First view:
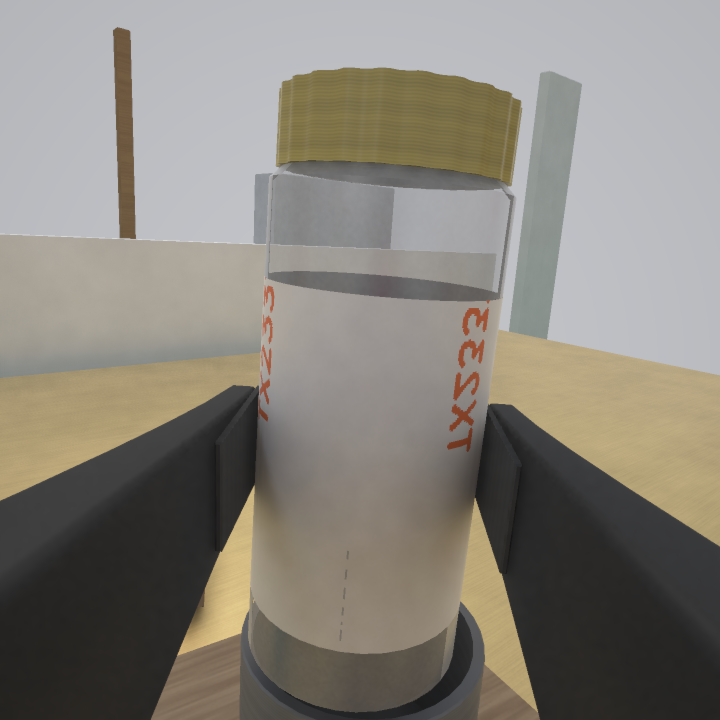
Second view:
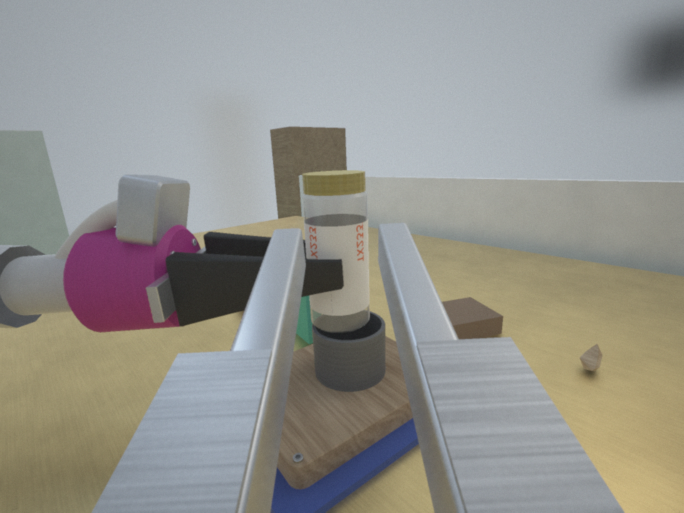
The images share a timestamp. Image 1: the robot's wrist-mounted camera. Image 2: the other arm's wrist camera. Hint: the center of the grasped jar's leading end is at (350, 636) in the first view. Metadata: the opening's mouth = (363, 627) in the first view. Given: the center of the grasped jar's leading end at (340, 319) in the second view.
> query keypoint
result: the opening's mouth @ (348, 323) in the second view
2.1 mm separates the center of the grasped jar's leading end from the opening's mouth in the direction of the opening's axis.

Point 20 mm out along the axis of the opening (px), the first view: (369, 545)
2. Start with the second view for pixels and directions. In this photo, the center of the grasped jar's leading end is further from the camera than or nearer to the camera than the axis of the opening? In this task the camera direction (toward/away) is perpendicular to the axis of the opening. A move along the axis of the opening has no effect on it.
Further
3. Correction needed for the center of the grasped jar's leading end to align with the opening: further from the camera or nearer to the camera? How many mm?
Nearer, 2.6 mm
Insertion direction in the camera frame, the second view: [0.04, 0.96, 0.27]
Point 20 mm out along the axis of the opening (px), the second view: (347, 297)
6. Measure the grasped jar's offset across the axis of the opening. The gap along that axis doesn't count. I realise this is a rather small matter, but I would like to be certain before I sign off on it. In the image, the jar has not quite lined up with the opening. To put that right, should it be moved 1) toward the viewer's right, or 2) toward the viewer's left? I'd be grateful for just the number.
1
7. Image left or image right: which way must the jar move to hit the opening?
Image right
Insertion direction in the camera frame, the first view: [-0.06, 0.97, 0.22]
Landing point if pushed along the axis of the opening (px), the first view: (349, 644)
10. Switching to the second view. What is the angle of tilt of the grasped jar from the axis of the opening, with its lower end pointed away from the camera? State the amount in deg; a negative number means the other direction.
1
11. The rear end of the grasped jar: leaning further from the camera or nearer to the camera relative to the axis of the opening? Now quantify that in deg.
Nearer, 1 degree
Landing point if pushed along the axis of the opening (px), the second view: (340, 322)
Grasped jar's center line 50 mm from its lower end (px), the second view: (337, 253)
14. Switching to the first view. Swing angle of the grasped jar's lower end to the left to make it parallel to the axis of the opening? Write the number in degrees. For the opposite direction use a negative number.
-1
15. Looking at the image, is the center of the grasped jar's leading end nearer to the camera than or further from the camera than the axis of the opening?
Nearer
